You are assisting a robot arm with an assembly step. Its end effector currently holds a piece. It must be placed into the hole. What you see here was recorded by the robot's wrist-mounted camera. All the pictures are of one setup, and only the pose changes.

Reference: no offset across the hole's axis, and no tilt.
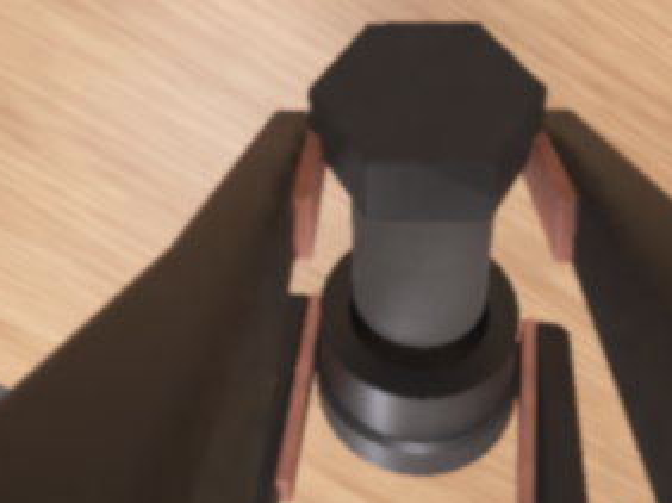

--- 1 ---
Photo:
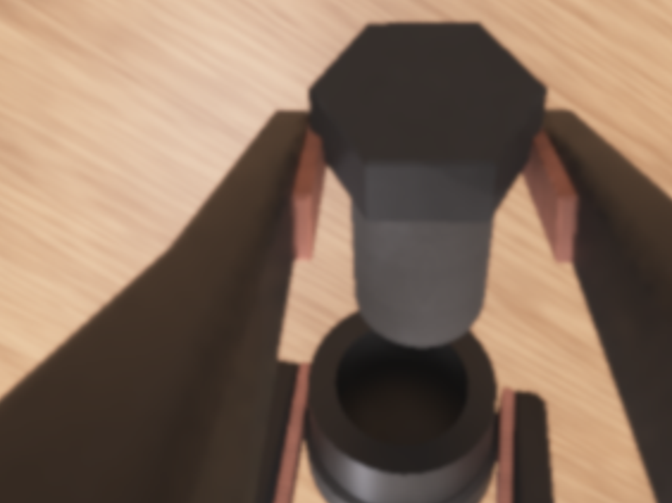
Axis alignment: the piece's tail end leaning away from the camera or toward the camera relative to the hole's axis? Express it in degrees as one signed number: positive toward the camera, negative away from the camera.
0
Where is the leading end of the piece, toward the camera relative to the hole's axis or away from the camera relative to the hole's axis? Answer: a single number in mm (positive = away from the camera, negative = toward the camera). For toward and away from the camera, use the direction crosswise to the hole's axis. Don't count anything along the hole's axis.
4.0
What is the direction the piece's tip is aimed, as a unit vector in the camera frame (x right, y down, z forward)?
[0.05, 0.73, 0.68]
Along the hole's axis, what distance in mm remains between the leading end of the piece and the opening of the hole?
22.4 mm

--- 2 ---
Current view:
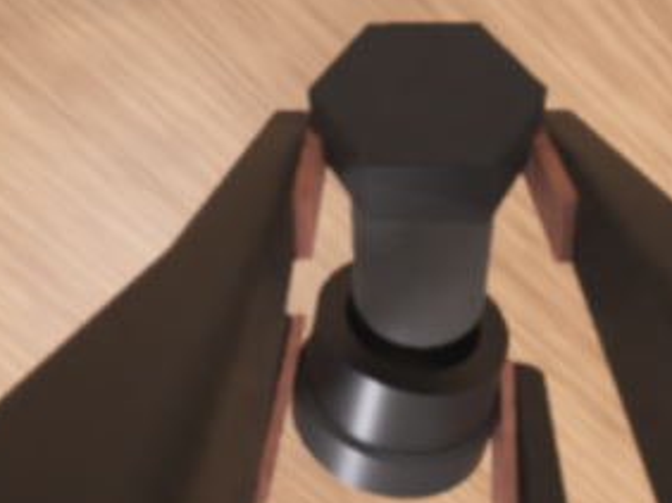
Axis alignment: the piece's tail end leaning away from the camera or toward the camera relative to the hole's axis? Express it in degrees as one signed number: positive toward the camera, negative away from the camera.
15
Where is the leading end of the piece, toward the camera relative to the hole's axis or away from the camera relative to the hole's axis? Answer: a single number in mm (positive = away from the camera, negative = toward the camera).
-2.8
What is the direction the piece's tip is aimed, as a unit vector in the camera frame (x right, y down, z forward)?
[0.05, 0.73, 0.68]
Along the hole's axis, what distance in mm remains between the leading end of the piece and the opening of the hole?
9.0 mm

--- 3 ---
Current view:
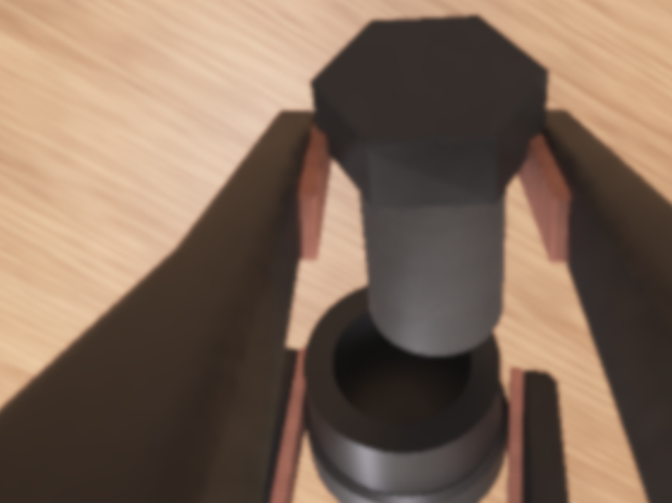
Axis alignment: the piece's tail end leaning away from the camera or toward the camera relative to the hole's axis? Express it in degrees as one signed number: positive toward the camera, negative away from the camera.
-4
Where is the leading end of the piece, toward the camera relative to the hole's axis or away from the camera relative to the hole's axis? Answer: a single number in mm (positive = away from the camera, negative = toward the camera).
2.0
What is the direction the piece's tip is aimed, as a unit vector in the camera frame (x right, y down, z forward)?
[0.10, 0.80, 0.60]
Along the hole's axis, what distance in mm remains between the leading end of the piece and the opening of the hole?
13.5 mm

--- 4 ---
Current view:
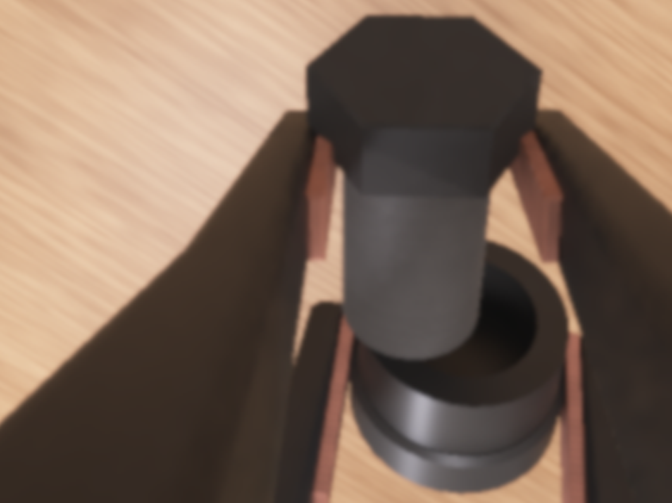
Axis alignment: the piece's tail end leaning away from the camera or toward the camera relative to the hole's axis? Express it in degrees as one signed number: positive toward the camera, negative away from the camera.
-6
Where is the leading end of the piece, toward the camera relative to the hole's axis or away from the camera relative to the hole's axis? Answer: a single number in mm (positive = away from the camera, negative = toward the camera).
-2.1
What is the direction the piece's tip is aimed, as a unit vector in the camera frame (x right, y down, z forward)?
[0.01, 0.83, 0.55]
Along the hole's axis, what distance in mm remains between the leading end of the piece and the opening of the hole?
2.8 mm

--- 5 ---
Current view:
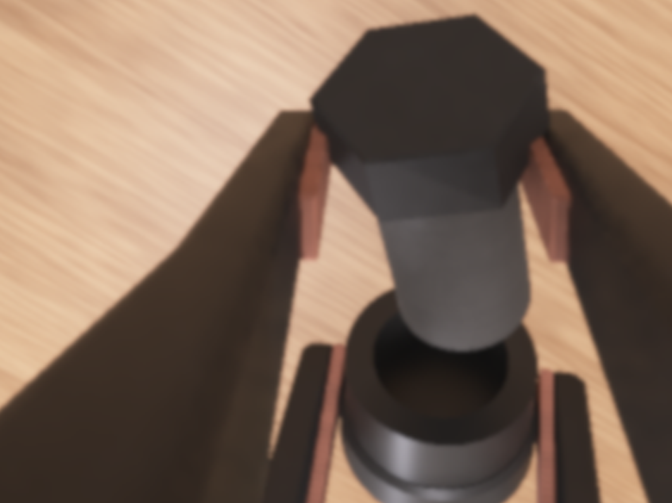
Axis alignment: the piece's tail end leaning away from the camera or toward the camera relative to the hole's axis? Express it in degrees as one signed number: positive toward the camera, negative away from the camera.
2
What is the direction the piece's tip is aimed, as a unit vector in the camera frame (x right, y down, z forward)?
[0.21, 0.75, 0.62]
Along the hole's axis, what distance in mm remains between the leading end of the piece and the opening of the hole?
17.5 mm

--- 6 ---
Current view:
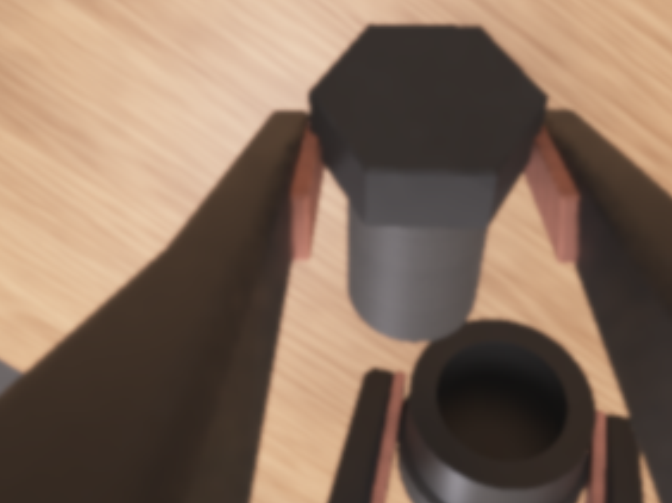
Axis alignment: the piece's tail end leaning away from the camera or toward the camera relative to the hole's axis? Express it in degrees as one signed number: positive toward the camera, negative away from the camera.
2
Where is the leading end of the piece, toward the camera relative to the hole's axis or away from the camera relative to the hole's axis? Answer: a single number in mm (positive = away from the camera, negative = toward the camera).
0.9
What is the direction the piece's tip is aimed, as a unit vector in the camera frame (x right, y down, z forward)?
[0.03, 0.71, 0.71]
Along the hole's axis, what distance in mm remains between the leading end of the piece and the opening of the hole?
28.3 mm

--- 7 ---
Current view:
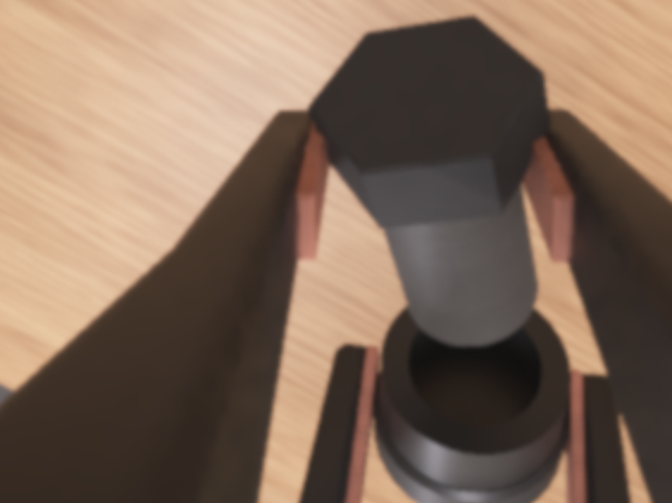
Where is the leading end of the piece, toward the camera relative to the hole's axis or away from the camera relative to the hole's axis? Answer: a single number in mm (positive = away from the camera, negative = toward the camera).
0.5
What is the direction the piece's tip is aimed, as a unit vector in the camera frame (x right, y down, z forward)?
[0.25, 0.72, 0.65]
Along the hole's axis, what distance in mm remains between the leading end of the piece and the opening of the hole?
21.8 mm
